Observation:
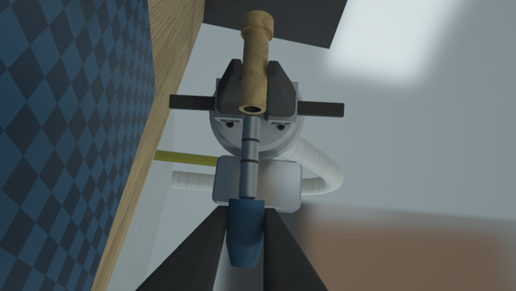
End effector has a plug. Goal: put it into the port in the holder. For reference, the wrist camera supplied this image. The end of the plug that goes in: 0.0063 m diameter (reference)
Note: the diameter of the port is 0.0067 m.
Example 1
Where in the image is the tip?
[251, 116]
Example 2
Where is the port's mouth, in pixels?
[252, 109]
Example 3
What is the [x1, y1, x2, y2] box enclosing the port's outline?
[243, 106, 261, 112]
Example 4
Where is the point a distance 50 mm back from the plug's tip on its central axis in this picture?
[243, 262]
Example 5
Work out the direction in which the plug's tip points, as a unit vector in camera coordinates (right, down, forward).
[0.05, -0.97, 0.22]
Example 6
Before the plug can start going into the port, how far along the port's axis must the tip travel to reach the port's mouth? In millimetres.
2.7 mm
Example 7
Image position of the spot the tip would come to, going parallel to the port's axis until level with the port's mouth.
[252, 109]
